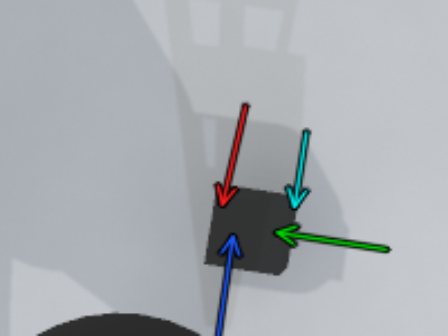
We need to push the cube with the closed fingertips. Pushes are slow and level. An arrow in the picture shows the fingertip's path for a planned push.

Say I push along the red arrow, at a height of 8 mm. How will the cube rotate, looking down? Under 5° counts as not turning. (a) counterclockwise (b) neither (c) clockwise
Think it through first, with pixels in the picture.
The push goes from [245, 105] to [222, 204].
In the picture, it goes mostly down.
The center of mass is at [253, 229].
The push's line passes left of the center of mass.
Pushing down, left of the center of mass, turns it counterclockwise.
Answer: a
